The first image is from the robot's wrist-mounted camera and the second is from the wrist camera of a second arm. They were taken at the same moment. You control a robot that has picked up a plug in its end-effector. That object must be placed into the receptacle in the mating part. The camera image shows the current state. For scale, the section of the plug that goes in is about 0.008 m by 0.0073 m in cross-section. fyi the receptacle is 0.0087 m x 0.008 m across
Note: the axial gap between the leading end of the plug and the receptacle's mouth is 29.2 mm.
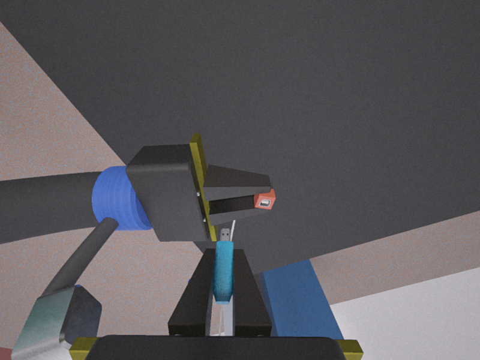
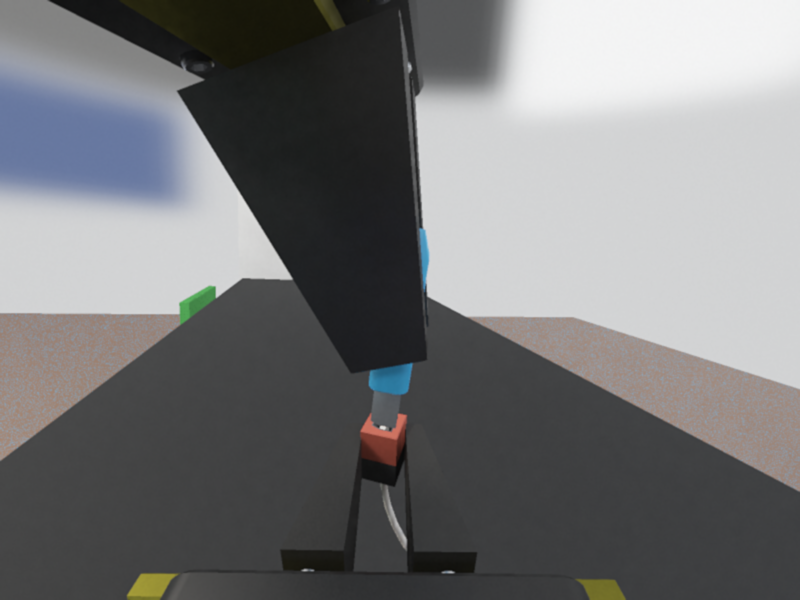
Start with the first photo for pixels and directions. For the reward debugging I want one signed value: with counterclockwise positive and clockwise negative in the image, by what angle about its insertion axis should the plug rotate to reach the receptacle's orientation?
-10°
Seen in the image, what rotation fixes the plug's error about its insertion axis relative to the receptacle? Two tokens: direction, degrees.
clockwise 10
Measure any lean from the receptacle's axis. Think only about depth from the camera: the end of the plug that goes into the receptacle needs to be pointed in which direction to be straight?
Away from the camera
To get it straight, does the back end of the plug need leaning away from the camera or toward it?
Toward the camera
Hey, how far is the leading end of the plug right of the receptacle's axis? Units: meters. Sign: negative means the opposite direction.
-0.0365
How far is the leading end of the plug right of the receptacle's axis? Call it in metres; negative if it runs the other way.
-0.0365
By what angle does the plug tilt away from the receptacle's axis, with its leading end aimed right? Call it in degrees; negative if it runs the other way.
+1
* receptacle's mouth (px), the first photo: (265, 203)
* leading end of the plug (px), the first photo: (225, 230)
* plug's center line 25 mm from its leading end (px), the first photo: (224, 260)
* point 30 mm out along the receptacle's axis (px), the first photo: (270, 228)
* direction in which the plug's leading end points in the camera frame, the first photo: [0.00, -0.69, 0.72]
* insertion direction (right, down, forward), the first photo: [-0.02, -0.62, 0.79]
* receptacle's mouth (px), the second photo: (384, 422)
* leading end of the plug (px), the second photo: (384, 417)
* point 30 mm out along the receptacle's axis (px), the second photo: (386, 356)
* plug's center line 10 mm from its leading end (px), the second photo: (388, 387)
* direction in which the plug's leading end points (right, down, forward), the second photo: [-0.13, 0.94, 0.32]
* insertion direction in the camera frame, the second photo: [-0.03, 0.95, 0.30]
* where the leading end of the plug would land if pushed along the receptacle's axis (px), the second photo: (382, 498)
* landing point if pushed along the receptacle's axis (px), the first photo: (226, 205)
